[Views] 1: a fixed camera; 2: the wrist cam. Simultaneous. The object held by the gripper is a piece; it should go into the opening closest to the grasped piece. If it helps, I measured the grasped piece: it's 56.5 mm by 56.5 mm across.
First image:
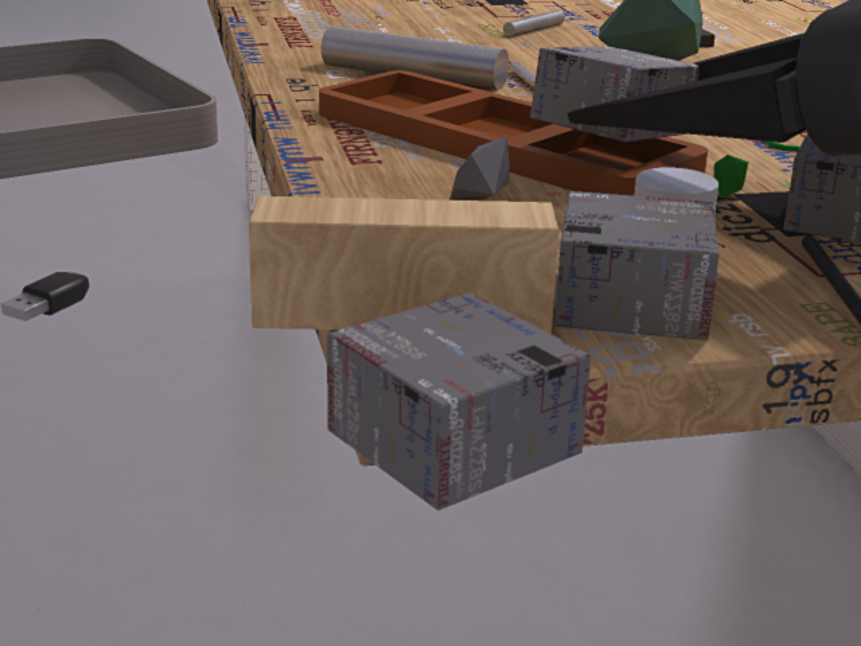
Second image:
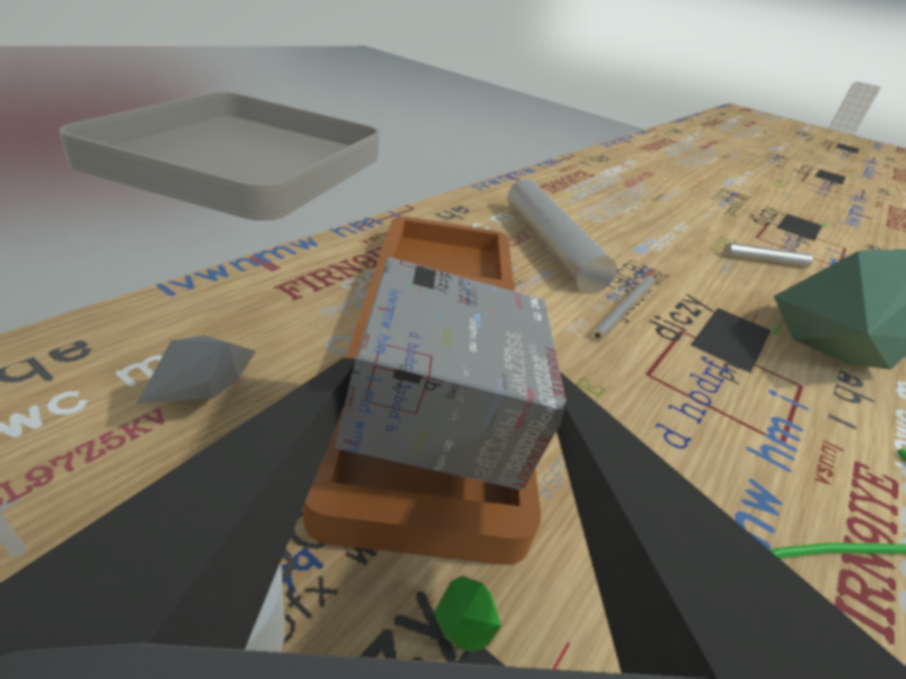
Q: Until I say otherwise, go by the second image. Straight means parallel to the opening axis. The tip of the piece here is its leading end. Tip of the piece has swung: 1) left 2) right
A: 1

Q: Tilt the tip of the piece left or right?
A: Right

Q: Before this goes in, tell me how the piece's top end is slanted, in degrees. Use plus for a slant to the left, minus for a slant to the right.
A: -8°
